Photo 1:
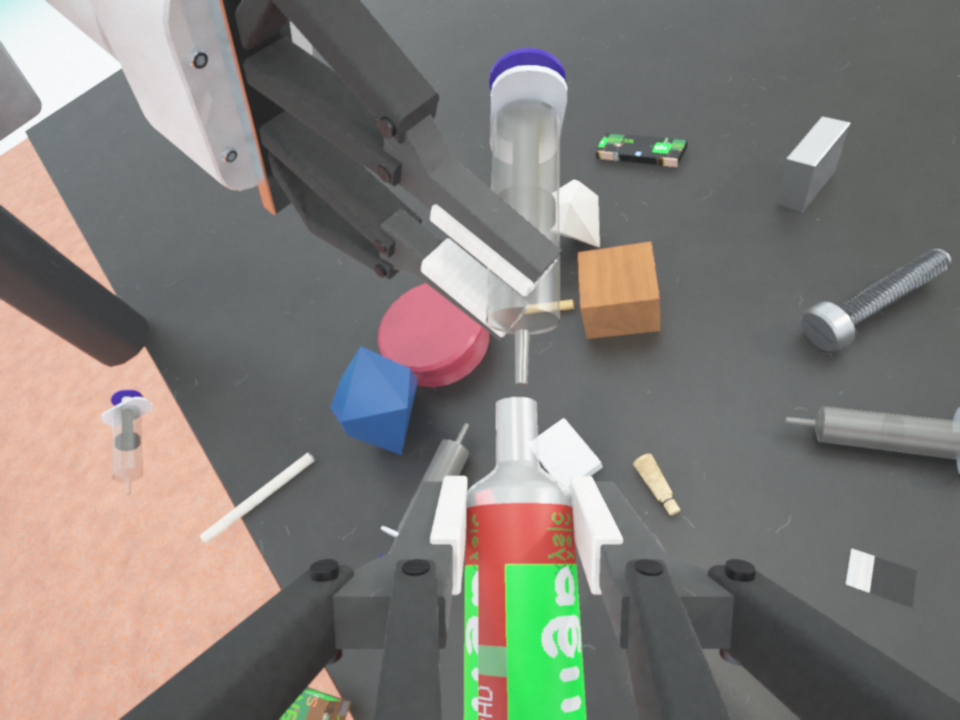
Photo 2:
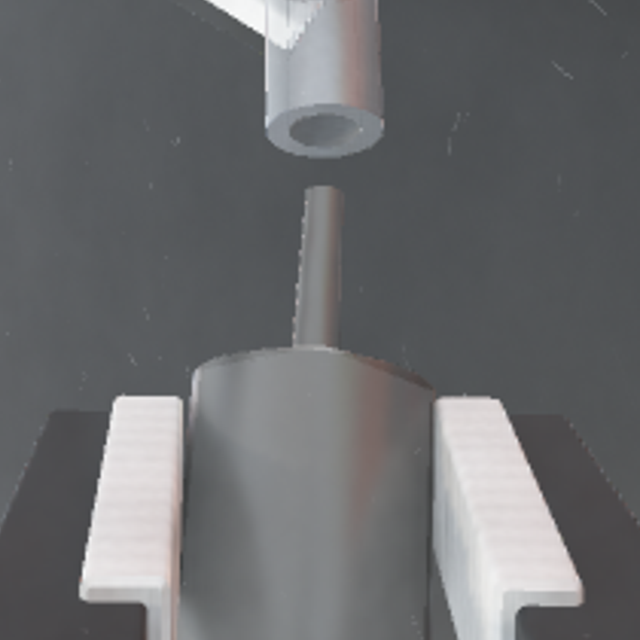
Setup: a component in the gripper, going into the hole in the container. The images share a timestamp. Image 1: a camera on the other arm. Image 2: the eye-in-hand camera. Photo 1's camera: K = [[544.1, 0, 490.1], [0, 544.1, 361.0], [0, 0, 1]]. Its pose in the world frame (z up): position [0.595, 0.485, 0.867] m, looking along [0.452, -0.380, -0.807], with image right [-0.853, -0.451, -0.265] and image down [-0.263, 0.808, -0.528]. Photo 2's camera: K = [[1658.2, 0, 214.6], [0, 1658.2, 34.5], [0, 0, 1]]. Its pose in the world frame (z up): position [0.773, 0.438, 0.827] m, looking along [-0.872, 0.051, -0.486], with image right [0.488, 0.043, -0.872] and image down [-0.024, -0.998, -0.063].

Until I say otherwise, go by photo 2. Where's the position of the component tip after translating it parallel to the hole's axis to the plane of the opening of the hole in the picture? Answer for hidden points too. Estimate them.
(323, 139)
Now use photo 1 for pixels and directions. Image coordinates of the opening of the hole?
(516, 403)
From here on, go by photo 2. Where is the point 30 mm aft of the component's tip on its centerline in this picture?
(305, 541)
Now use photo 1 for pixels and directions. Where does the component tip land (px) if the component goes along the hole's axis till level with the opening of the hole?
(521, 403)
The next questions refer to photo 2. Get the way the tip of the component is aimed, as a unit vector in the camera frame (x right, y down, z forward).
[0.08, -0.87, 0.48]
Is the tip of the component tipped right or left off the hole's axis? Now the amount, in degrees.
Right, 4°
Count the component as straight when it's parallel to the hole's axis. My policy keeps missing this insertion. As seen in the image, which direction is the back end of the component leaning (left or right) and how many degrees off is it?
Left, 4 degrees
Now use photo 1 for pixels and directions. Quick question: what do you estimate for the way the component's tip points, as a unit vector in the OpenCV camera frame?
[-0.04, 0.95, -0.30]
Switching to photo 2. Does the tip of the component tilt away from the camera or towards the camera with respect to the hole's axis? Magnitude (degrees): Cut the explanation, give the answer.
Towards, 2°
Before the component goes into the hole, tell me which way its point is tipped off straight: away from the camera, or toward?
Toward
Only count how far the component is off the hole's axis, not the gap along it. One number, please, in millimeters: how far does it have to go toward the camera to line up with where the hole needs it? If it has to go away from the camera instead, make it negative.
+1.5 mm
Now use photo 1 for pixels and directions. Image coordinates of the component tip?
(521, 384)
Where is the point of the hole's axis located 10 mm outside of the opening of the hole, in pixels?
(515, 367)
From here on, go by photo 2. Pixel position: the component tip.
(324, 192)
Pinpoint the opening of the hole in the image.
(324, 131)
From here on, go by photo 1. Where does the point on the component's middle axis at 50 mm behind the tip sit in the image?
(524, 217)
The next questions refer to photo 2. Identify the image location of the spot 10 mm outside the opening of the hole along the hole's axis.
(327, 235)
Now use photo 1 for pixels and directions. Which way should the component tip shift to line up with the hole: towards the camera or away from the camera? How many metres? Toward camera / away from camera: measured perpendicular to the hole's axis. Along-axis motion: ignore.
Towards, 0.0003 m
